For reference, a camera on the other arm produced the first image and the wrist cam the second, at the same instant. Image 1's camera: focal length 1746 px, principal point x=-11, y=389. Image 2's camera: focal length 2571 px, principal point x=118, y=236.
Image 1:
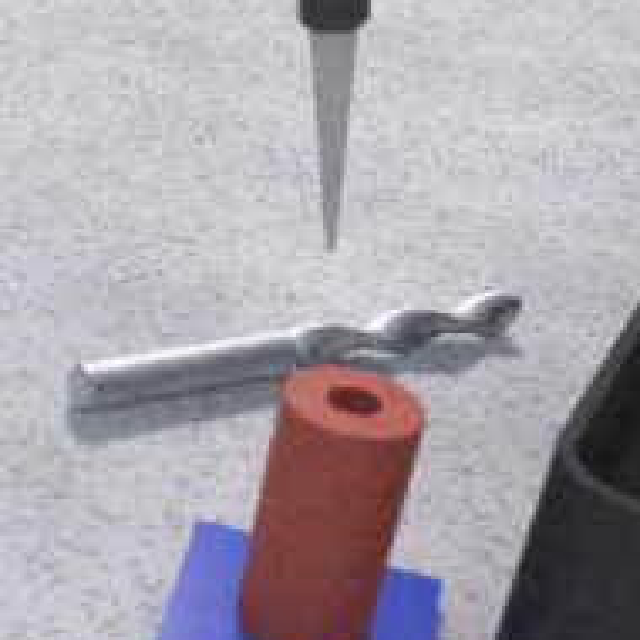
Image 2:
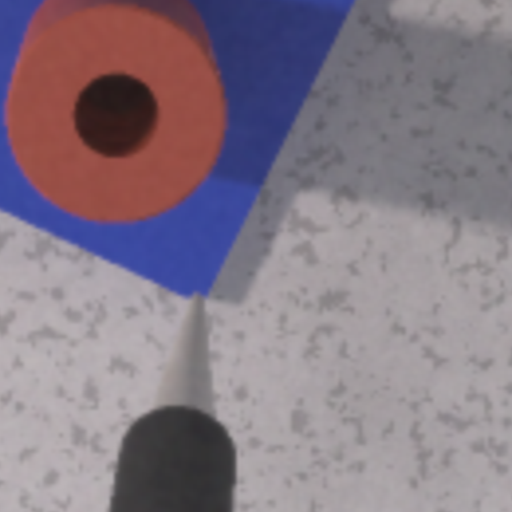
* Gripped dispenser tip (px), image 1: x=330, y=250
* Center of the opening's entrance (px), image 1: x=354, y=400
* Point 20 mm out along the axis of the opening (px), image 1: x=385, y=273
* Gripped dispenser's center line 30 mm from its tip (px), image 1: x=333, y=19
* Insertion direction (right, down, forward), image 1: [-0.10, 0.86, 0.50]
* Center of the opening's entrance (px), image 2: x=116, y=115
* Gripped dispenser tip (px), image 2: x=197, y=299
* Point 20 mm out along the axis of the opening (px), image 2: x=116, y=150
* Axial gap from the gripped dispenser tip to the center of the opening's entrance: 26.4 mm
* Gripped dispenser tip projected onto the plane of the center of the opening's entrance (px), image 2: x=188, y=237
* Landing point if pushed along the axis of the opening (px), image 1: x=291, y=426
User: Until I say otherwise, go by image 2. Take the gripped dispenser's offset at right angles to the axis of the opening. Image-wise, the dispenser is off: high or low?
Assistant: Low
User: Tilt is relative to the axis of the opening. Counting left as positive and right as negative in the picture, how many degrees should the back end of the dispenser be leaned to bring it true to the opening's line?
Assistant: -4°
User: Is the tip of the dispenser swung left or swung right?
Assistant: It's swung right.
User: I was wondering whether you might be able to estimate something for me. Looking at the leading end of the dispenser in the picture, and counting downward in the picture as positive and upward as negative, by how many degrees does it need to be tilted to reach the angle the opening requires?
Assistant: +10°
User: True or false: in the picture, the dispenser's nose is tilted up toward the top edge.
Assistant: True
